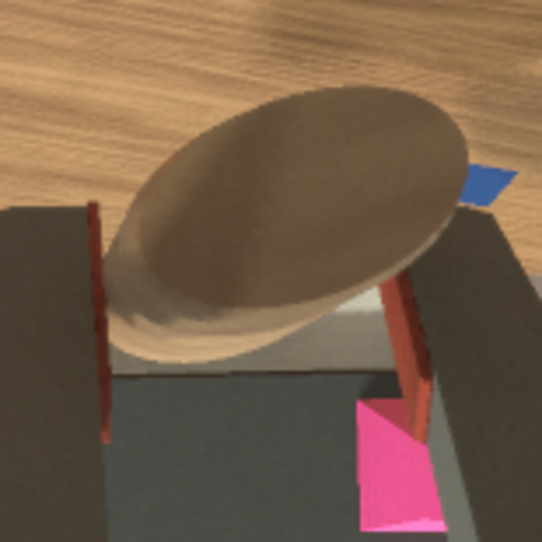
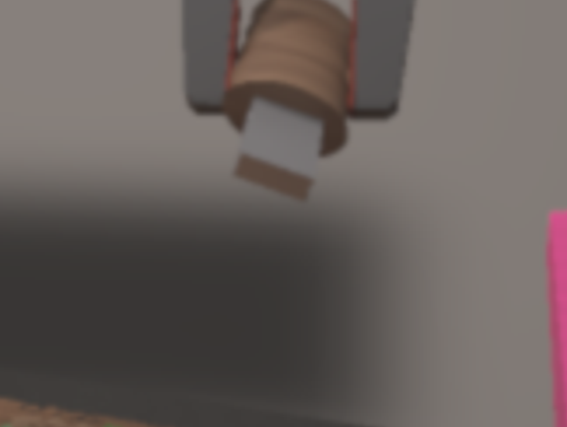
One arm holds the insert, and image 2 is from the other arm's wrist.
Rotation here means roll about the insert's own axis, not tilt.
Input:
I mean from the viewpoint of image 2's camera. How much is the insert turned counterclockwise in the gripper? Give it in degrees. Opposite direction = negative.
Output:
-20
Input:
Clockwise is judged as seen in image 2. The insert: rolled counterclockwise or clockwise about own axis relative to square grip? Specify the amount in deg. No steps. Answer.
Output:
Clockwise, 20 degrees
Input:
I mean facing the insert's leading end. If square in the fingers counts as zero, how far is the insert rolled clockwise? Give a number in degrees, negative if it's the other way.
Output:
20
